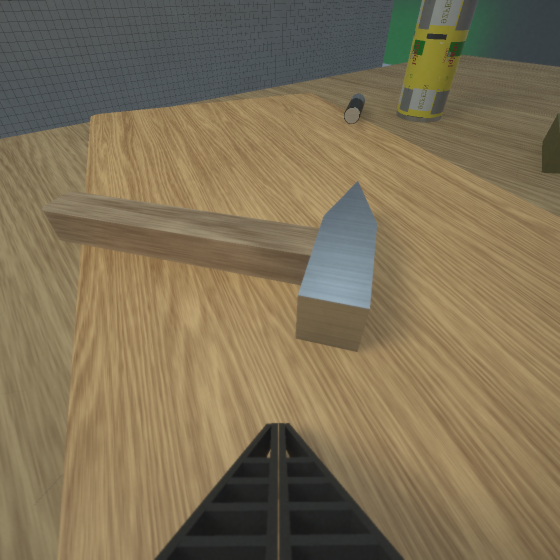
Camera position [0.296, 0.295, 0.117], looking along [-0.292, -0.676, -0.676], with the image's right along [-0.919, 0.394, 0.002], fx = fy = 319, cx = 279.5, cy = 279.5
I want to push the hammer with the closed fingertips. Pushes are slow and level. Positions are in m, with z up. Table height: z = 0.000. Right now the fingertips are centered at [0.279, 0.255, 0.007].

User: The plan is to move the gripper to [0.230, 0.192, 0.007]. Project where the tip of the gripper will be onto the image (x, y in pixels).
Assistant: [319, 278]

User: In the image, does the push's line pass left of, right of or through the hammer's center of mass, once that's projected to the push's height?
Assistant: Through it

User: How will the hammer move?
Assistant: It slides along with almost no turn.
